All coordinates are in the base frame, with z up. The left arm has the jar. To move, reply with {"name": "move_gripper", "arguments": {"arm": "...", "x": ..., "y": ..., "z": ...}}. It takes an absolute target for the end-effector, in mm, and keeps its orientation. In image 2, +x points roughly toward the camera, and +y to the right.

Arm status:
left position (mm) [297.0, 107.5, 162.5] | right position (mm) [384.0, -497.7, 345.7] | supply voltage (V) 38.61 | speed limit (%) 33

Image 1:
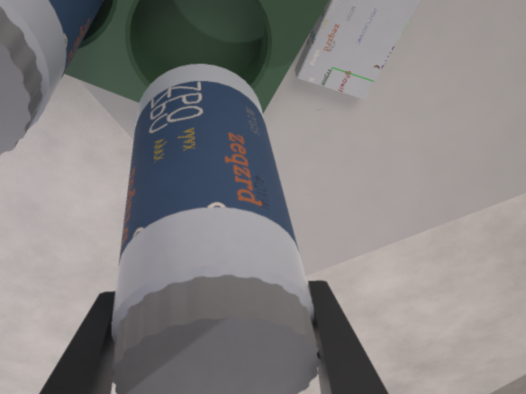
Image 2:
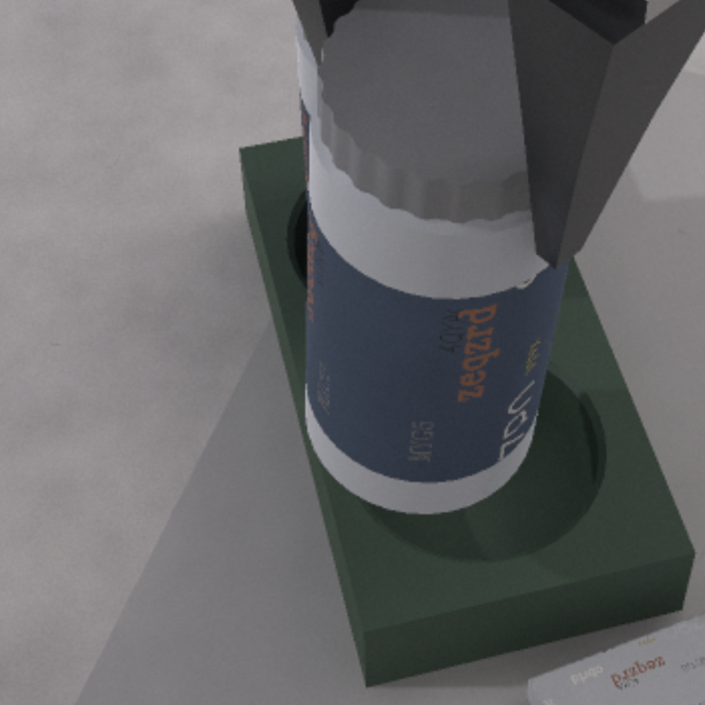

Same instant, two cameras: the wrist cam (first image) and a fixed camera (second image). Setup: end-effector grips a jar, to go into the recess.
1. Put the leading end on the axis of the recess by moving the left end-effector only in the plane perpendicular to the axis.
{"name": "move_gripper", "arguments": {"arm": "left", "x": 284.8, "y": 123.4, "z": 162.5}}
